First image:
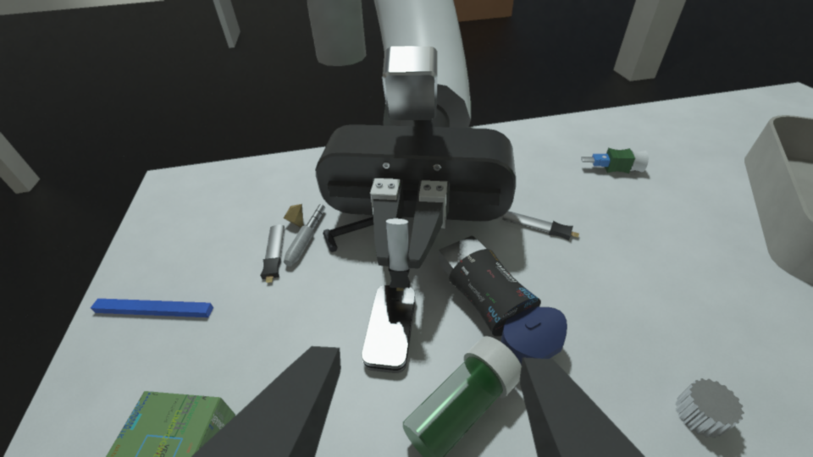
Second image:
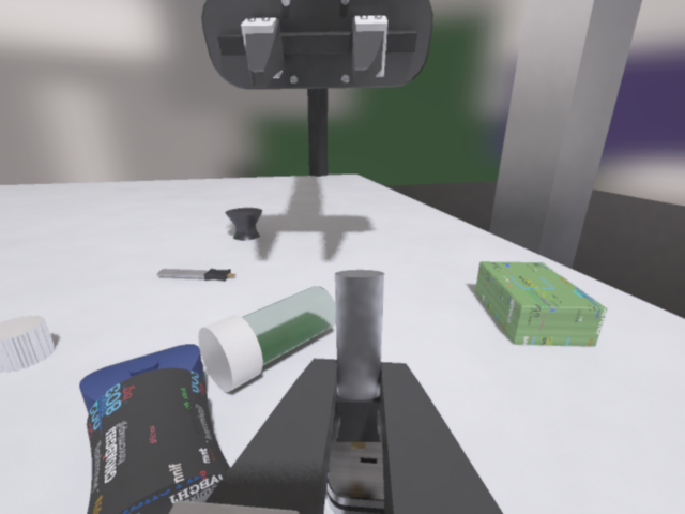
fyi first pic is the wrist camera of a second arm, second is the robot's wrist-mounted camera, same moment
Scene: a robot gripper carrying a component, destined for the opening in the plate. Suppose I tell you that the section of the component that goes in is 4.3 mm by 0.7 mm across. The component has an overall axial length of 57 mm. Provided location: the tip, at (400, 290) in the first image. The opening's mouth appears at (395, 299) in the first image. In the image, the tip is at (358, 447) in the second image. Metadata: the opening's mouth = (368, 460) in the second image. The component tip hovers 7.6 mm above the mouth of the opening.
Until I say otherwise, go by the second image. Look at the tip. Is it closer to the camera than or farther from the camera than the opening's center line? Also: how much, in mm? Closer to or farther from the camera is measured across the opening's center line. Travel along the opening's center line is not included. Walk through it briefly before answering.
The second image: tip at (358, 447), opening at (368, 460)
The first image: tip at (400, 290), opening at (395, 299)
Let g be the gap along the axis, d the offset away from the second image's camera, and s the offset to the right in the second image
s ≈ -3.3 mm
In the second image it looks 3.0 mm out along the axis: 0.62 g + 0.79 d + 0.02 s = 3.0
In the first image it looks 5.5 mm out along the axis: 0.59 g - 0.78 d + 0.21 s = 5.5
Solving: g = 7.7 mm, d = -2.1 mm
So: closer, 2.1 mm

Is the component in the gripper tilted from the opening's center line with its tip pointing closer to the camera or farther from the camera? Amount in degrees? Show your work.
Tip at (358, 447)
50 mm back along its center line: (359, 300)
If it were straight, that would be at (362, 296)
The difference has a component of 3.4 px closer to the camera
At about 1.97 px/mm, that's 3.4 / 1.97 = 1.7 mm
Its upper end leans asin(1.7 / 50) = 2° that way, so its tip points farther from the camera
So: farther, 2°

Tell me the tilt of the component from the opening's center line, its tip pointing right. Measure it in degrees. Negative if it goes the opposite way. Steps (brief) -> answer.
Tip at (358, 447)
50 mm back along its center line: (359, 300)
If it were straight, that would be at (362, 296)
The difference has a component of 3.3 px left
At about 4.15 px/mm, that's 3.3 / 4.15 = 0.8 mm
Its upper end leans asin(0.8 / 50) = 1° that way, so its tip points right
So: 1

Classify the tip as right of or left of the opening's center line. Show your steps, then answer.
Tip at (358, 447), opening at (368, 460)
Gap along the axis ≈ 7.6 mm
Pushed straight in, it lands at (357, 466)
Its miss has a component of 10.8 px left
Scale that way ≈ 3.29 px/mm
Offset = 10.8 / 3.29 = 3.3 mm
So: left
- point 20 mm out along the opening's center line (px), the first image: (393, 280)
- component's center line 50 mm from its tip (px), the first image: (397, 231)
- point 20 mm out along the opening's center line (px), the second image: (371, 410)
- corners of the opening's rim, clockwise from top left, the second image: (360, 458), (376, 459), (376, 463), (360, 461)
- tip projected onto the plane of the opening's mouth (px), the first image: (400, 297)

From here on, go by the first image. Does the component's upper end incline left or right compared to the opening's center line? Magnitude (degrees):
right, 1°
